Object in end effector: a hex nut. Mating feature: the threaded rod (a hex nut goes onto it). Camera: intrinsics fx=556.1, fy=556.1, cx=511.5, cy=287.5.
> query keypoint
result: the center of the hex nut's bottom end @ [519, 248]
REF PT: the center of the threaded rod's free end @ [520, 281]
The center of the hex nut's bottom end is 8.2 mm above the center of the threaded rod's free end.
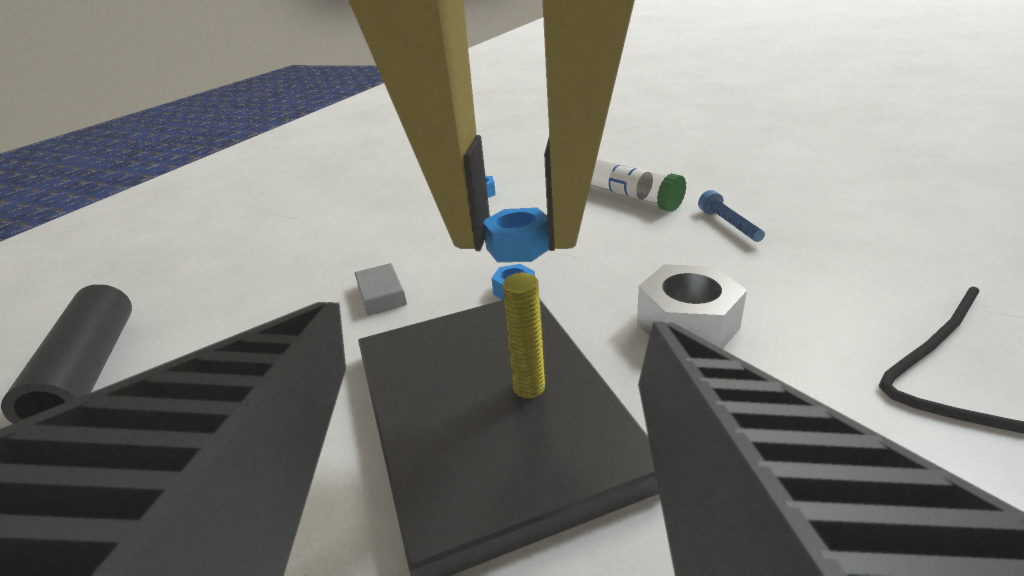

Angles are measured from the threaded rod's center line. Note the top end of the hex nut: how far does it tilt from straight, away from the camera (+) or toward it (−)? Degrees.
2.8°
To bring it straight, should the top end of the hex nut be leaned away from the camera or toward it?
Lean it 2.8 degrees toward the camera.
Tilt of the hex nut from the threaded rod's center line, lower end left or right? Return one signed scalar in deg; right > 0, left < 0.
2.2
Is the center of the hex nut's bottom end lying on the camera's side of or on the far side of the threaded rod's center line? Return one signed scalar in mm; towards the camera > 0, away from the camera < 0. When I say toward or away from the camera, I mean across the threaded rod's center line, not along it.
-3
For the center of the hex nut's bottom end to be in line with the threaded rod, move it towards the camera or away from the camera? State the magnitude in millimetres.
Towards, 3 mm
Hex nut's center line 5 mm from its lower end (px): [517, 232]
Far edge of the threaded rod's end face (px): [519, 272]
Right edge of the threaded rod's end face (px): [538, 279]
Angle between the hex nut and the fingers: 3.6°
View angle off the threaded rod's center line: 58.5°
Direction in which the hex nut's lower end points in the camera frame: [0.12, 0.86, 0.49]
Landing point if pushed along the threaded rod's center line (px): [521, 274]
